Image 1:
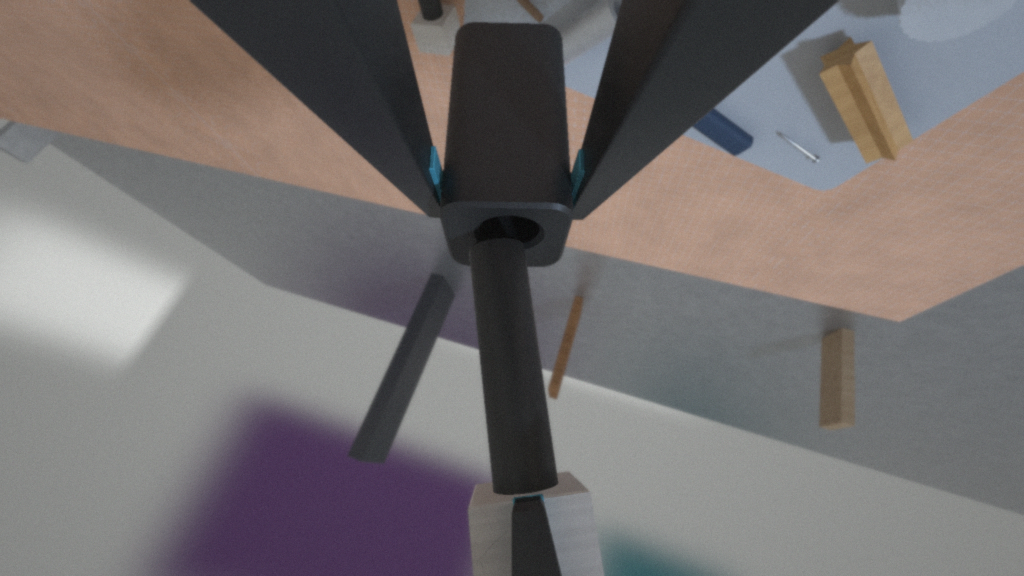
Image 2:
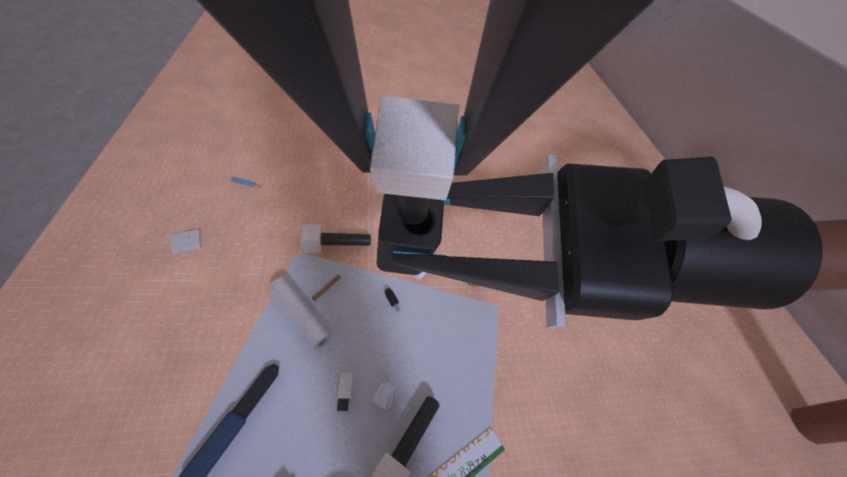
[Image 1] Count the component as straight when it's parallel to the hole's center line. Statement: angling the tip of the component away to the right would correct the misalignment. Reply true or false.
true
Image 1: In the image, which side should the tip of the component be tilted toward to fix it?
Right
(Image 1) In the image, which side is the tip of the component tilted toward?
Left
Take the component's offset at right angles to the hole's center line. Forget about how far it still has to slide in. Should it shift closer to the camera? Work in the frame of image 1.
Yes
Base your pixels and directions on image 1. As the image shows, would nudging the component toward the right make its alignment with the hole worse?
No
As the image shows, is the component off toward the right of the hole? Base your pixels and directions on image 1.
No
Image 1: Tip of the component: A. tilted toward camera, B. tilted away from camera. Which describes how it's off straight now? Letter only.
A
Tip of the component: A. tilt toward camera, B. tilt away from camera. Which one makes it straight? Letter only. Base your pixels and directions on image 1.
B
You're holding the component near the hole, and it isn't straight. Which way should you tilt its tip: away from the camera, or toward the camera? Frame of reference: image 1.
away
